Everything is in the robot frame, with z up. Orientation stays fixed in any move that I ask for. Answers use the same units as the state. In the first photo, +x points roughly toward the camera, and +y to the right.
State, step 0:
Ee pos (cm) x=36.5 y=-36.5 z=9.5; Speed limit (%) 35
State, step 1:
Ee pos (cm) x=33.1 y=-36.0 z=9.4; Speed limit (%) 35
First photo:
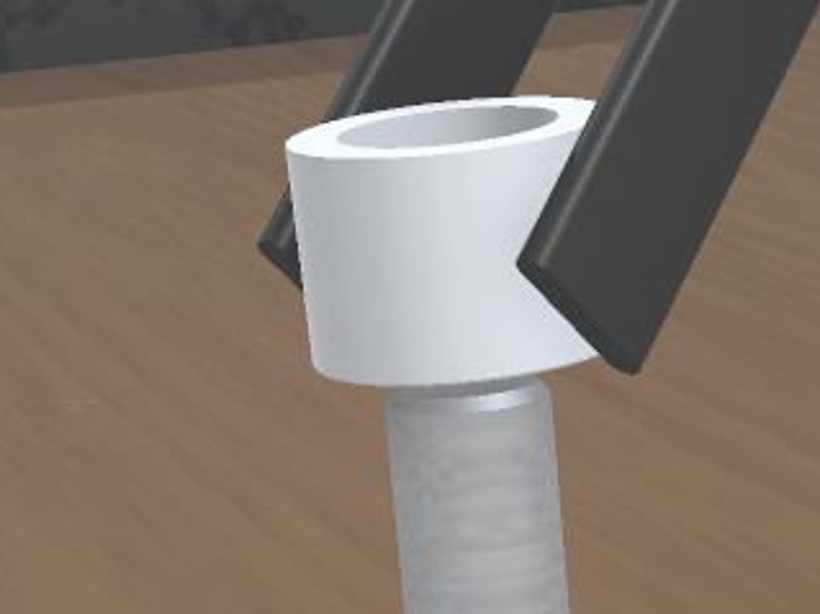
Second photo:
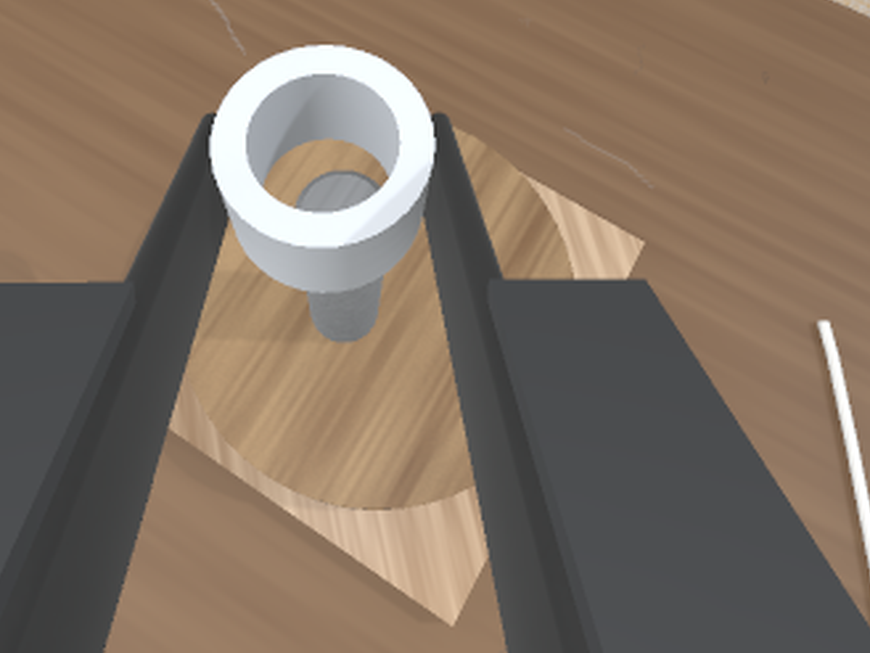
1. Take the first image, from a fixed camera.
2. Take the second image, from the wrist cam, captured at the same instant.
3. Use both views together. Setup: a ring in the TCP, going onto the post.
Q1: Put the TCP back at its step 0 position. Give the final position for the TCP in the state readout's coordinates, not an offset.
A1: x=36.5 y=-36.5 z=9.5
